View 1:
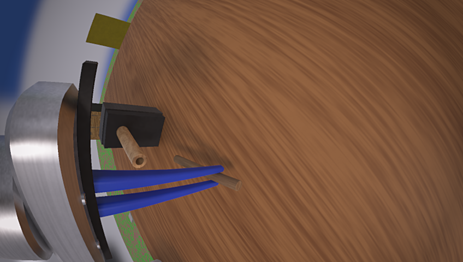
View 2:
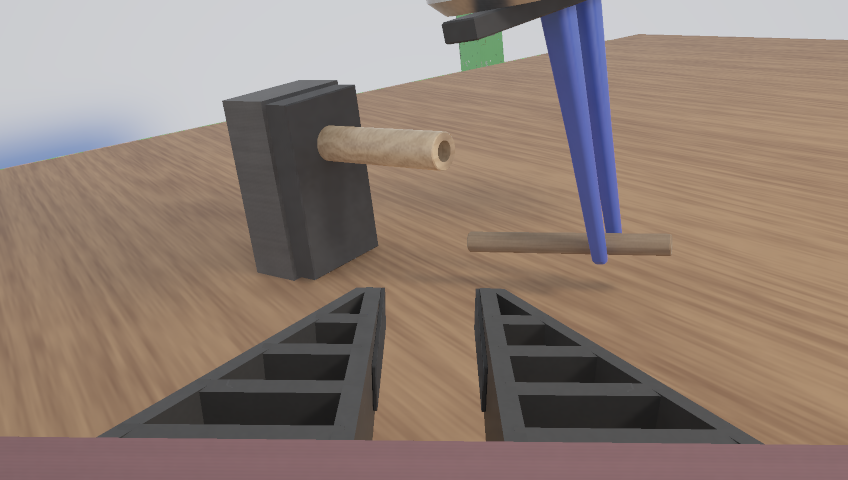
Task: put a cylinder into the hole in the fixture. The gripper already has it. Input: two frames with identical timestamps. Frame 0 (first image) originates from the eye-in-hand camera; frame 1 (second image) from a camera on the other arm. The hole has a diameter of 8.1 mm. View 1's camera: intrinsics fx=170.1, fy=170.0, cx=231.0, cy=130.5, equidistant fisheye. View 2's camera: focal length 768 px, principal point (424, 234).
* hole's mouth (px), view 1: (139, 161)
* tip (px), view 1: (176, 158)
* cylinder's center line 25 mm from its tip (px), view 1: (192, 166)
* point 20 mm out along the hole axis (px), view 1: (148, 175)
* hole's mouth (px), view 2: (444, 151)
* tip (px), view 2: (469, 241)
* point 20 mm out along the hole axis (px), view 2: (489, 154)
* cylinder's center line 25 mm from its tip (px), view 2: (533, 242)
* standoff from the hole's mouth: 0.5 cm
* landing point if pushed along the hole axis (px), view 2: (458, 239)
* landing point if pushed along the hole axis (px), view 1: (173, 155)
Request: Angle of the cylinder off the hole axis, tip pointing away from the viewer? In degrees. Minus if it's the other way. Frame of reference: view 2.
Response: -15
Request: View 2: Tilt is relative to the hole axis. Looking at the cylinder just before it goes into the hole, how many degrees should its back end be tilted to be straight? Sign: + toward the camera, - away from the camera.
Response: +15°
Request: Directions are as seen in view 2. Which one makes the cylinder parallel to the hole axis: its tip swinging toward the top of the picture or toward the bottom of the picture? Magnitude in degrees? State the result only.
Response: 6 degrees up
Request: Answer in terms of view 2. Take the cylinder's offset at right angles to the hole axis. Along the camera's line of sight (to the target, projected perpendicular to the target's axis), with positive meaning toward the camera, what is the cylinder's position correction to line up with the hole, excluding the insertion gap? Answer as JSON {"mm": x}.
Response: {"mm": 16}
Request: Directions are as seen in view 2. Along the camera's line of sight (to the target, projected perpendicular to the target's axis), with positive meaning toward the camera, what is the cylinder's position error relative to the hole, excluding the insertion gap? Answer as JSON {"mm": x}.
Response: {"mm": -16}
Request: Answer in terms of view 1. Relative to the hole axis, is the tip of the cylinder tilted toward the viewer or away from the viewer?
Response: away
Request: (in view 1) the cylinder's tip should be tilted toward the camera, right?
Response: yes
